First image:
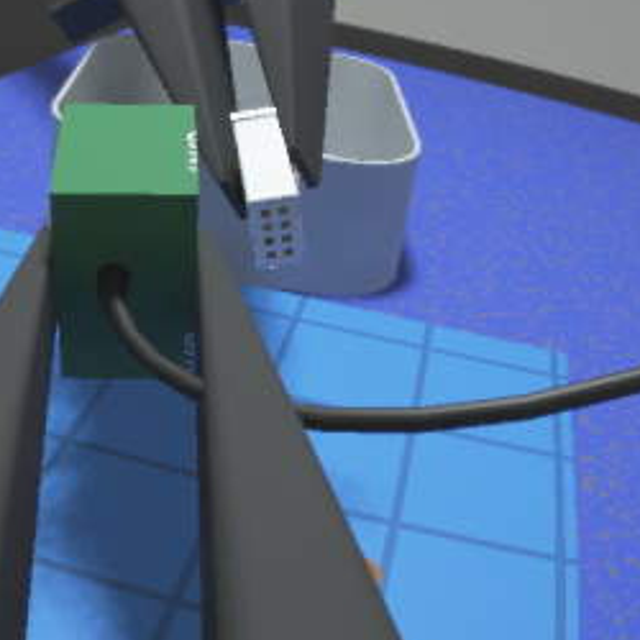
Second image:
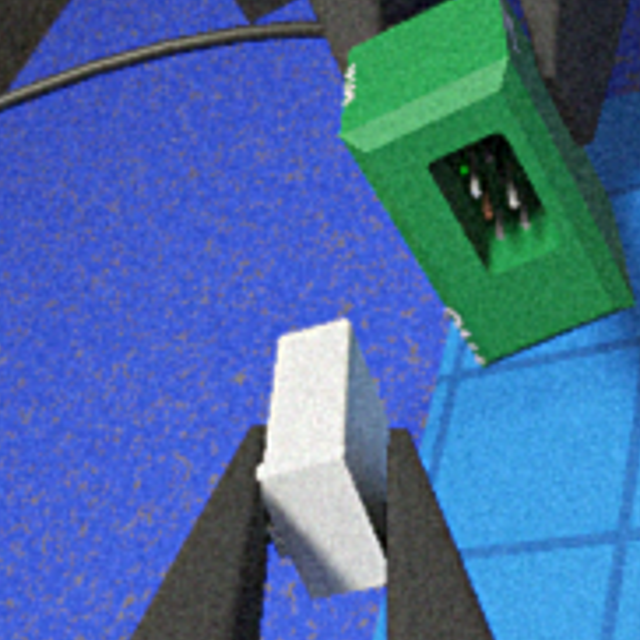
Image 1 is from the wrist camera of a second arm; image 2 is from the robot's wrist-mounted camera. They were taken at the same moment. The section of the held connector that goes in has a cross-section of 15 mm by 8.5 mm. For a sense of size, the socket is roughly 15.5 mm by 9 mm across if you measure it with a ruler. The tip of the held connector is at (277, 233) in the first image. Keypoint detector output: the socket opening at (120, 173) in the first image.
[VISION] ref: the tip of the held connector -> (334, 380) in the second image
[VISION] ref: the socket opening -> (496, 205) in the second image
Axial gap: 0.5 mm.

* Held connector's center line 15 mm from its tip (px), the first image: (266, 182)
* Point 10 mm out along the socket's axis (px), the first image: (122, 142)
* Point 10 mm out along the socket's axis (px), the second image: (500, 253)
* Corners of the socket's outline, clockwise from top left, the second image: (424, 164), (502, 128), (564, 245), (489, 277)
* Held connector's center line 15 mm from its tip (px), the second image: (330, 459)
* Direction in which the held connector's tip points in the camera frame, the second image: [0.02, -0.61, 0.79]
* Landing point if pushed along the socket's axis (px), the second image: (335, 377)
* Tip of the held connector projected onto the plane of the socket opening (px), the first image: (277, 235)
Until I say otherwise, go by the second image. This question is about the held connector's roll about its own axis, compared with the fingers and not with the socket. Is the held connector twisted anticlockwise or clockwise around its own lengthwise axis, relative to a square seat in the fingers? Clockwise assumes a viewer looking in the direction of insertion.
Anticlockwise
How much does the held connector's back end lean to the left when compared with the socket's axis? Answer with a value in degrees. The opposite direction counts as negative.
-1
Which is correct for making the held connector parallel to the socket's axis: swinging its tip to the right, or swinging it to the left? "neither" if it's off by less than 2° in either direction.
neither
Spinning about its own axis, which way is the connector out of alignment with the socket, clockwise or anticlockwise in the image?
It's out clockwise.
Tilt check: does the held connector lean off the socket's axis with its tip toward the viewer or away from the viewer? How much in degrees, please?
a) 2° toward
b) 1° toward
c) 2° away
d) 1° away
c
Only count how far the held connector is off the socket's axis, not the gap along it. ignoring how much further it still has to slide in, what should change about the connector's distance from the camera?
make it closer
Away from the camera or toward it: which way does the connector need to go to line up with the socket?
toward
